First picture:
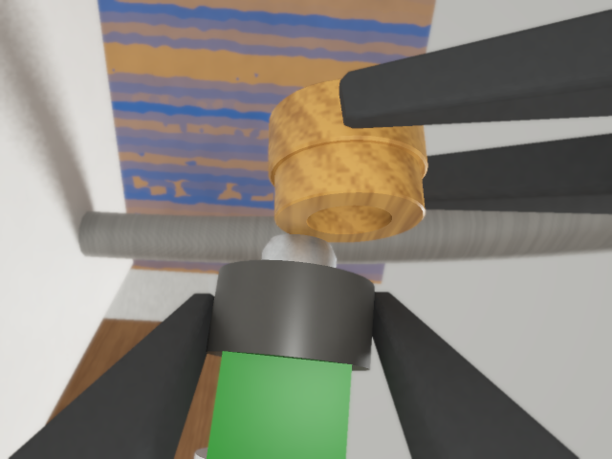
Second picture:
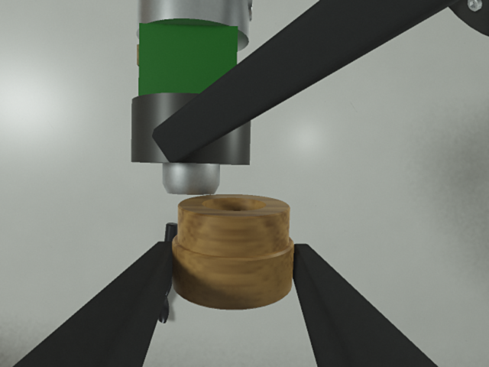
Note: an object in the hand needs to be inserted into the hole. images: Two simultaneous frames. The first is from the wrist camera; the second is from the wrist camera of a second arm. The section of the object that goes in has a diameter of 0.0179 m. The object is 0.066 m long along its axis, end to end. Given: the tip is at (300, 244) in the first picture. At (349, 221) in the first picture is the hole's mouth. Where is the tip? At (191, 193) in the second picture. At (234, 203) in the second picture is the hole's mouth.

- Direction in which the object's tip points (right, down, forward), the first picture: [0.10, -0.94, 0.32]
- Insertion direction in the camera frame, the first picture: [-0.01, -0.95, 0.32]

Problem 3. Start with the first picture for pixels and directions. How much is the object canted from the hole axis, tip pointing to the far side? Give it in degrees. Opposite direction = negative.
0

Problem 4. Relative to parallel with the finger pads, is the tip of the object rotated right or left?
Right
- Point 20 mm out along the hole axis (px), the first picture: (353, 314)
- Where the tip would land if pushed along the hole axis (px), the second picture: (191, 196)
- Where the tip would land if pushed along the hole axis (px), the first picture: (300, 240)

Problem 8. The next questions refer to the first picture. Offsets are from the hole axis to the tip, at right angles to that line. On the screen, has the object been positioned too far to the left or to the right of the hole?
It has been positioned too far to the left.
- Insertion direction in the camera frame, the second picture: [-0.03, 0.99, 0.15]
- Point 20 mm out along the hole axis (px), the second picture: (235, 133)
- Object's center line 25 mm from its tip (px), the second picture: (192, 113)

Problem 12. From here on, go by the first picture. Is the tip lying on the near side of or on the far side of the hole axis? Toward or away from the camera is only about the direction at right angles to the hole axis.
Far side

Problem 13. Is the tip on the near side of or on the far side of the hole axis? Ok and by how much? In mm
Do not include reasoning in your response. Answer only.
12.8 mm to the far side

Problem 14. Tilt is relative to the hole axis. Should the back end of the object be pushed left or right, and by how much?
Right, 6°
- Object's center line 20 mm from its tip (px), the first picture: (291, 327)
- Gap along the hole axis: 1.0 mm
